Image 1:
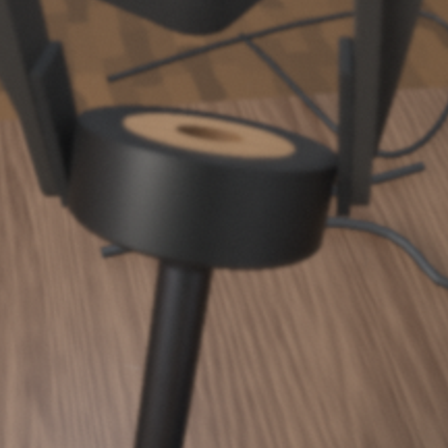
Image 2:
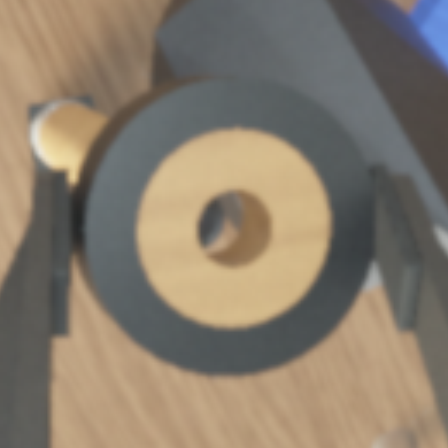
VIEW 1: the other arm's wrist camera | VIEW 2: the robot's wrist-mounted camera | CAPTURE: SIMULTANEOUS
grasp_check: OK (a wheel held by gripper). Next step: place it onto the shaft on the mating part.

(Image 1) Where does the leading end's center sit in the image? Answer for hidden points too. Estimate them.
(194, 222)
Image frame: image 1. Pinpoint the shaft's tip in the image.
(188, 249)
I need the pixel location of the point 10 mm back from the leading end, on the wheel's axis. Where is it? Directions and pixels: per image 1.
(205, 155)
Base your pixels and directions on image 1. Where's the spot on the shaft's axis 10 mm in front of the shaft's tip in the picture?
(197, 184)
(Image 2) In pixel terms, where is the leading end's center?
(206, 216)
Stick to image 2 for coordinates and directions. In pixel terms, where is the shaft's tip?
(198, 222)
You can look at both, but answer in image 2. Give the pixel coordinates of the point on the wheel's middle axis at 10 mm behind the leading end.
(227, 225)
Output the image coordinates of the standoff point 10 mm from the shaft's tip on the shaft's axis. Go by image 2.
(217, 235)
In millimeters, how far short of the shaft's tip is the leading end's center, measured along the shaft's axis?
3.7 mm
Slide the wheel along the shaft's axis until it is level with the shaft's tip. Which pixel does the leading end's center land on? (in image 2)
(200, 212)
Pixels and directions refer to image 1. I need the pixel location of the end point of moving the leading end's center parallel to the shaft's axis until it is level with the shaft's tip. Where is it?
(191, 246)
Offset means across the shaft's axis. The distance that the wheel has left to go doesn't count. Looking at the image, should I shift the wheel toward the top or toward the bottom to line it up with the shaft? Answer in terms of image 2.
Shift it toward the bottom of the image.
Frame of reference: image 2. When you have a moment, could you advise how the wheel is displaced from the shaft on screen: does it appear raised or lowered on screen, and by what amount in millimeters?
Raised, 1.4 mm
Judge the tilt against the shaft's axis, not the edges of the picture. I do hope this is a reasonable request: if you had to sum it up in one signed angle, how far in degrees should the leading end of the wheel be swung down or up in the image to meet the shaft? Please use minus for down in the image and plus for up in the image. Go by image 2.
+2°
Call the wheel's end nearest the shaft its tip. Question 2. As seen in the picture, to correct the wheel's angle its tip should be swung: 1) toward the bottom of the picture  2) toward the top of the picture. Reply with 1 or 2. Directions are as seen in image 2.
2
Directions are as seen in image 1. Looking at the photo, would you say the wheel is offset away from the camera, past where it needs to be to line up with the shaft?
Yes
